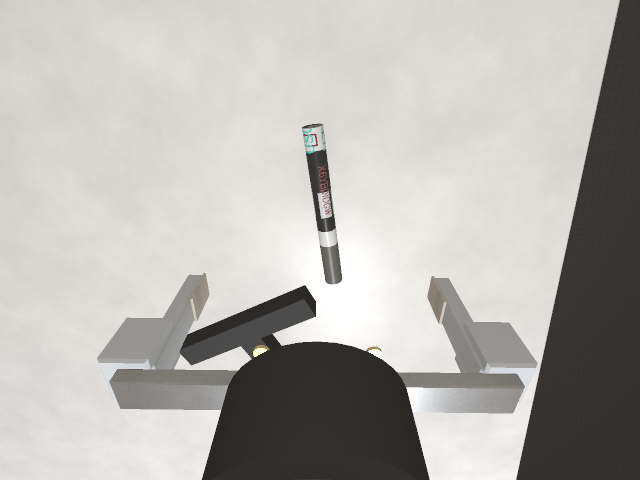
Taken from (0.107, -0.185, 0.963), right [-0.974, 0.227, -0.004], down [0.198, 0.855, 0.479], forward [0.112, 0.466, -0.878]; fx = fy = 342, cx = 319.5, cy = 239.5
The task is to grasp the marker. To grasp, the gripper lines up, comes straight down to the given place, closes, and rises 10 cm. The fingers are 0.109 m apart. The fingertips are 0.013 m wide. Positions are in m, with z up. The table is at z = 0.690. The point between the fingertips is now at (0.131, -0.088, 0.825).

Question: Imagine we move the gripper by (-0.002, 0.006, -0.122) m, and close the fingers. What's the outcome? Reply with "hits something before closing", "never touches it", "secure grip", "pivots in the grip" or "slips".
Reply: slips
